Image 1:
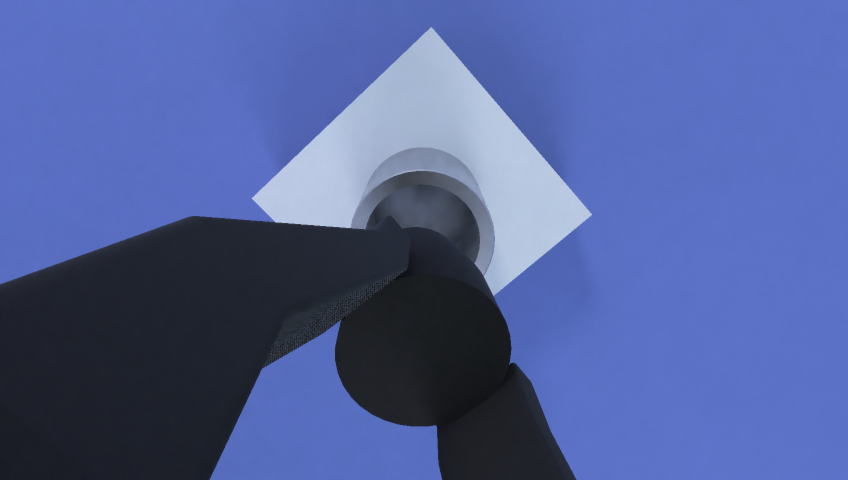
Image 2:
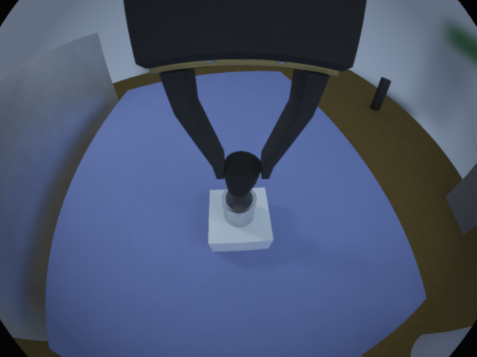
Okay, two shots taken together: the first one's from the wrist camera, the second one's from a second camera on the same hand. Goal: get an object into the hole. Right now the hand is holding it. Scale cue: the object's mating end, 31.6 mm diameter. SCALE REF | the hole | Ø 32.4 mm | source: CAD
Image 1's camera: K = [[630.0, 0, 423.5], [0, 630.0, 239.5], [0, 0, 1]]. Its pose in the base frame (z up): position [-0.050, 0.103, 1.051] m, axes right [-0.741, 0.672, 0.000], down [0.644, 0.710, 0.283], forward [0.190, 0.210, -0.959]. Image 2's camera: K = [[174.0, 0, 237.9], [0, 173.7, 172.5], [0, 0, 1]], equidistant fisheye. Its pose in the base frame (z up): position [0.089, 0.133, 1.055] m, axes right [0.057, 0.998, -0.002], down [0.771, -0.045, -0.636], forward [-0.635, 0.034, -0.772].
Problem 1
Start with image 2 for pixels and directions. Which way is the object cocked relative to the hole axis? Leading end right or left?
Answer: Left

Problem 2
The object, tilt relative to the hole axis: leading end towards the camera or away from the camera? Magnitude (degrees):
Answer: Away, 1 degree

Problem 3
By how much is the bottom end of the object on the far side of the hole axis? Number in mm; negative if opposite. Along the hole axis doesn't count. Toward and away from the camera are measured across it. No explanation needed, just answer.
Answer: -1.9

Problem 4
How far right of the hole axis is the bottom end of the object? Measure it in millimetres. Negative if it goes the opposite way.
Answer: -0.5

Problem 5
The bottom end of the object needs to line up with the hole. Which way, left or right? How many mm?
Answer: Right, 0.5 mm
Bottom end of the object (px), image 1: [414, 273]
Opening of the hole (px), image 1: [422, 241]
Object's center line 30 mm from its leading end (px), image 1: [421, 337]
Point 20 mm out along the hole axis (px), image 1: [421, 264]
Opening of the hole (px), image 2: [239, 197]
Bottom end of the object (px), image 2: [238, 187]
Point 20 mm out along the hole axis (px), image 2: [239, 188]
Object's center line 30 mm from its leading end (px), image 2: [242, 168]
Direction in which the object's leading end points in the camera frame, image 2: [-0.11, 0.62, 0.77]
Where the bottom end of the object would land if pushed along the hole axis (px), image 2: [238, 199]
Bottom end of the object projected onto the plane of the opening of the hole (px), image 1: [415, 244]
